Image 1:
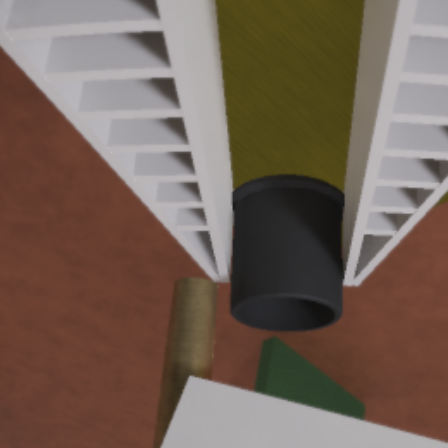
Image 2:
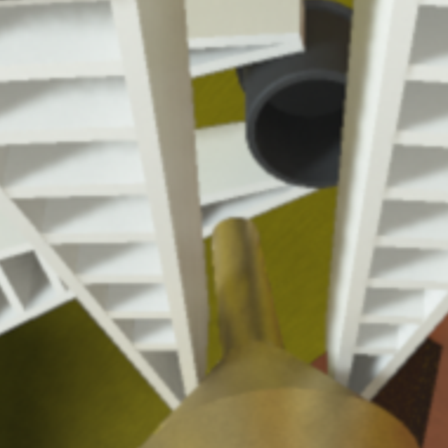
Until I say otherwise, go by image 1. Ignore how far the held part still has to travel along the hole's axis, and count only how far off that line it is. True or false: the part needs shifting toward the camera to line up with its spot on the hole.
False

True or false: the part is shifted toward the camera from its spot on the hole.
True

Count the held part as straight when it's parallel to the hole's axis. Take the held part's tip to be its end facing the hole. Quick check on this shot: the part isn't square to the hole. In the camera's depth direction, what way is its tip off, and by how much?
Toward the camera, 5°

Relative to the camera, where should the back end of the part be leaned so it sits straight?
Toward the camera

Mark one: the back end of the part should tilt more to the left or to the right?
right

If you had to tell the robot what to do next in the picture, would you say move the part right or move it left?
I'd say move it right.

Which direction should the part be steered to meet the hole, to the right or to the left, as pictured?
It should be steered to the right.
